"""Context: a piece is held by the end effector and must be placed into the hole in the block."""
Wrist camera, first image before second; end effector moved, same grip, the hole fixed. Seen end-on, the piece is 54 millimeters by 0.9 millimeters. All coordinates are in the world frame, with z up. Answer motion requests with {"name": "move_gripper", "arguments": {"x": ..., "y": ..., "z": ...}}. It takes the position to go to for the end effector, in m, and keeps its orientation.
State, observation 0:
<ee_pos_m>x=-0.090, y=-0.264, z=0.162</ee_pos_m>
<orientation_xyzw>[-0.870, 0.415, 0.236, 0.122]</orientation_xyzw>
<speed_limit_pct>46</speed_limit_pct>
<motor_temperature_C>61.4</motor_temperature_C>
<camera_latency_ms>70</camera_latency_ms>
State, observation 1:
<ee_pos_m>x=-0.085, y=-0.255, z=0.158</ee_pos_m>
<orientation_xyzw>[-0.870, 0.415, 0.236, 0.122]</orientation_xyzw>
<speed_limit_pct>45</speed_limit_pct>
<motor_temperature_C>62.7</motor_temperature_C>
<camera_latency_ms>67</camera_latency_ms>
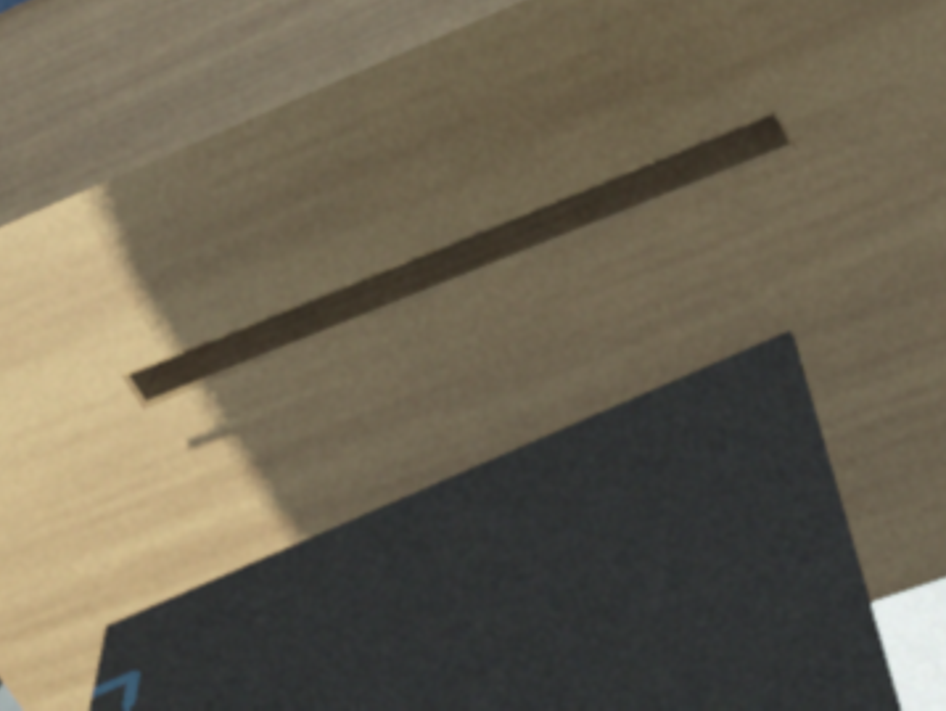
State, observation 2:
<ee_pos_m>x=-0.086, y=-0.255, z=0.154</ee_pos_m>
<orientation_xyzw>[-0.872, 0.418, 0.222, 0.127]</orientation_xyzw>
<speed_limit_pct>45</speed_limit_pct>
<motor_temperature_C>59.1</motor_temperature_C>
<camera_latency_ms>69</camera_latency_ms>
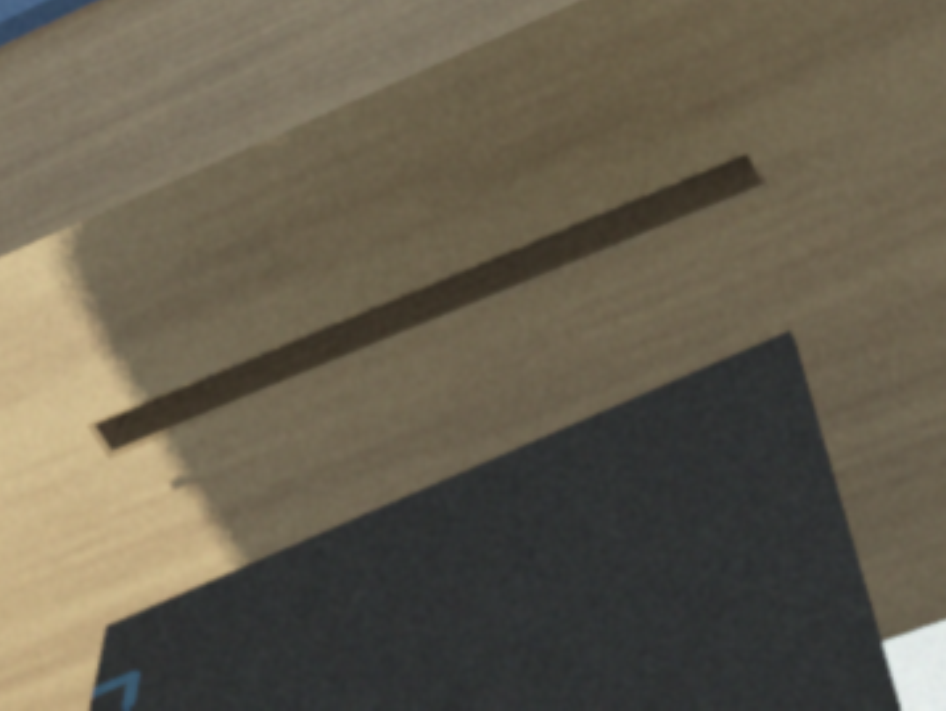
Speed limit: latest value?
45%
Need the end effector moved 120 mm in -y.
{"name": "move_gripper", "arguments": {"x": -0.086, "y": -0.375, "z": 0.154}}
